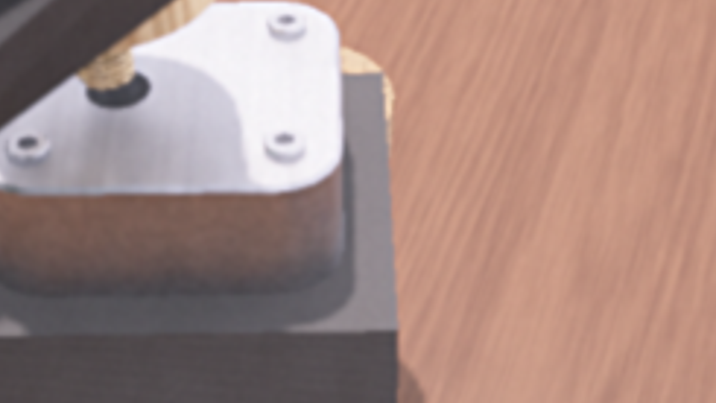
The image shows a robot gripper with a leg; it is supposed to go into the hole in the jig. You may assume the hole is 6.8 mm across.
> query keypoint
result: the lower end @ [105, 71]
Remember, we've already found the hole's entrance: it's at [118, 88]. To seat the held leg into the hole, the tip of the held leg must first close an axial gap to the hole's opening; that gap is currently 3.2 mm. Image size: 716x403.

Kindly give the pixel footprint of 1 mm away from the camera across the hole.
5.9

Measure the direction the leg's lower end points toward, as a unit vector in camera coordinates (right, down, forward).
[0.02, 0.84, 0.55]

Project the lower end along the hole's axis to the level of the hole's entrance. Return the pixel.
[108, 97]

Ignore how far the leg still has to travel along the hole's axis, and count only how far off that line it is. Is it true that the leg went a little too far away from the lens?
No

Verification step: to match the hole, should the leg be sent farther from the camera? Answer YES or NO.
YES

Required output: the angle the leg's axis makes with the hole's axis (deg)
0 deg
